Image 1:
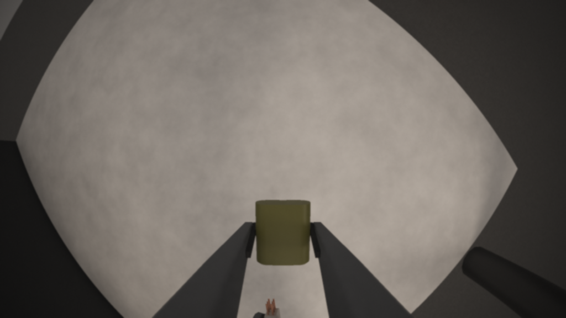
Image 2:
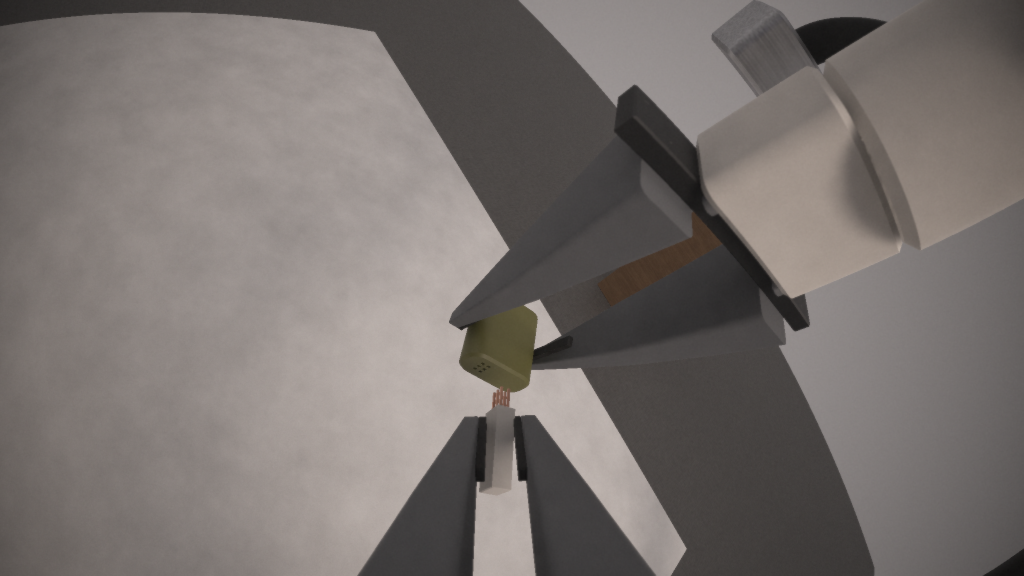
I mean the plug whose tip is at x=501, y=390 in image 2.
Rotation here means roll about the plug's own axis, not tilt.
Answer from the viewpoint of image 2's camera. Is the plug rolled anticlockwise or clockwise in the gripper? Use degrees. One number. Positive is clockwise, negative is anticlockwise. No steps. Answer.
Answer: 28
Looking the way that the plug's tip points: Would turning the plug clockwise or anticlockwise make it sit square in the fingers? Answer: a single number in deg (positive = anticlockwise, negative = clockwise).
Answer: 28
